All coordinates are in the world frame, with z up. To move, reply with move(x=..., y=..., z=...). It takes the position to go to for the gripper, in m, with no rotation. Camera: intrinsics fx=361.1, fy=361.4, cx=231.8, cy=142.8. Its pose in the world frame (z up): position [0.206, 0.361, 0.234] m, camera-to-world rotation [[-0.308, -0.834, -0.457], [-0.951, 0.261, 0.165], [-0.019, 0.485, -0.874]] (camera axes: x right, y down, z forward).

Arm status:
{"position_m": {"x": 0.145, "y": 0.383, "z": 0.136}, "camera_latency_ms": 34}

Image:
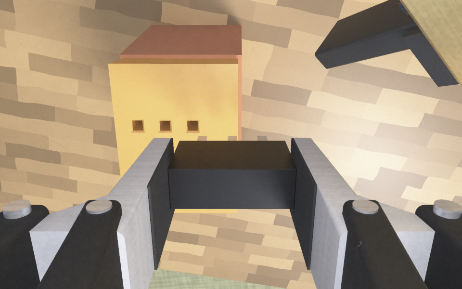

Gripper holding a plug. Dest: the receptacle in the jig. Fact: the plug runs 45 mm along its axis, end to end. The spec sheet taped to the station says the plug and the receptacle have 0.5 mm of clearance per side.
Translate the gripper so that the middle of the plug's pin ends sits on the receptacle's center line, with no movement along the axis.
move(x=0.157, y=0.410, z=0.136)

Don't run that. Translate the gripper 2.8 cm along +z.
move(x=0.145, y=0.383, z=0.164)
